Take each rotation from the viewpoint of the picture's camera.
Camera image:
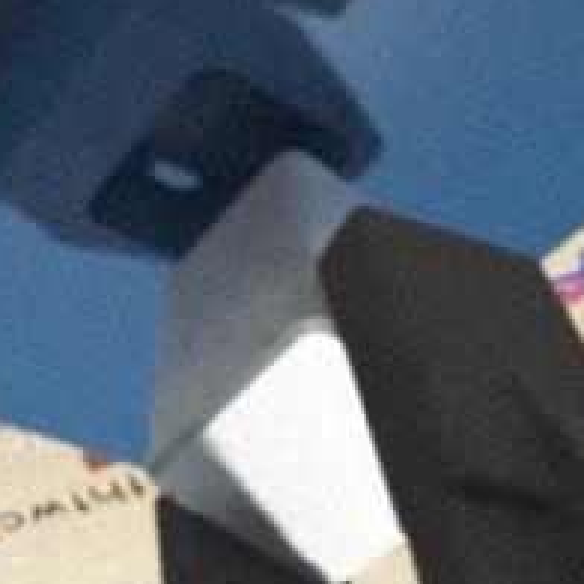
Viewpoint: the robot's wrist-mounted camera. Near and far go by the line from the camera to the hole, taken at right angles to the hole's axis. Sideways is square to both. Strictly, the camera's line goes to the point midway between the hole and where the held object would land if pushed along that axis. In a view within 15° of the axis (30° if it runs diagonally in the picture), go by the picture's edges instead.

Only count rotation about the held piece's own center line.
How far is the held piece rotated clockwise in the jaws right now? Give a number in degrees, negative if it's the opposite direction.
13
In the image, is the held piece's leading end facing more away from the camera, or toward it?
Away
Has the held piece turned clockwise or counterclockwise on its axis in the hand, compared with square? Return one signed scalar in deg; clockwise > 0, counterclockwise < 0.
13
